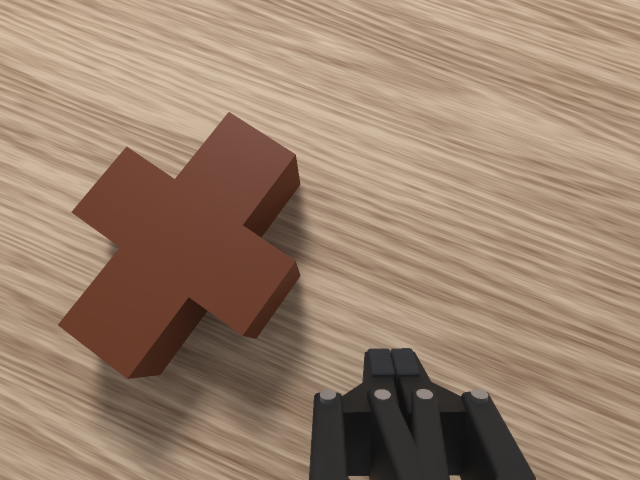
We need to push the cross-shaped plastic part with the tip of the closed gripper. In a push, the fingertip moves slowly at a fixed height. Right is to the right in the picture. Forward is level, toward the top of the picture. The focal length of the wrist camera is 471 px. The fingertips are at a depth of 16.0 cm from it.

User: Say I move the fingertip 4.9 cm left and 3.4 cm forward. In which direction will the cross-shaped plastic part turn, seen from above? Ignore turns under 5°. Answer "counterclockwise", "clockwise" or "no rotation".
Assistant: no rotation

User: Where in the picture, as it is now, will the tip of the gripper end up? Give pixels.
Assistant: (248, 280)

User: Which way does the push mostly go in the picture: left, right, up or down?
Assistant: left

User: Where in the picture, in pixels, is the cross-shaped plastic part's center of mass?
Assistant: (193, 246)

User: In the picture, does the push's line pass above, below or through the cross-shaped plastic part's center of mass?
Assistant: Through it
